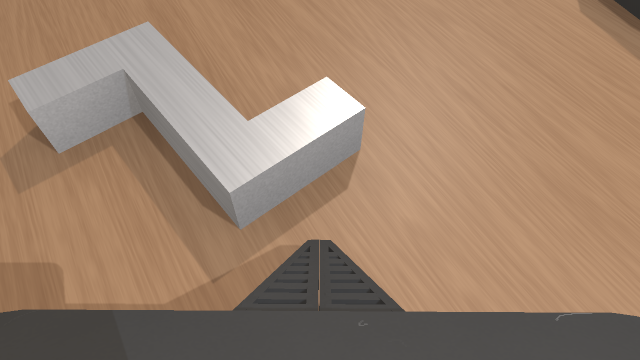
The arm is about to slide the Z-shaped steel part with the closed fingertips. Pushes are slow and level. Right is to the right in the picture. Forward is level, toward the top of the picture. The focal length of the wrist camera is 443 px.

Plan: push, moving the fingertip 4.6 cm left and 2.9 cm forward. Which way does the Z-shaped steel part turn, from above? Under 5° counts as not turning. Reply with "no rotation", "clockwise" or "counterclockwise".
clockwise
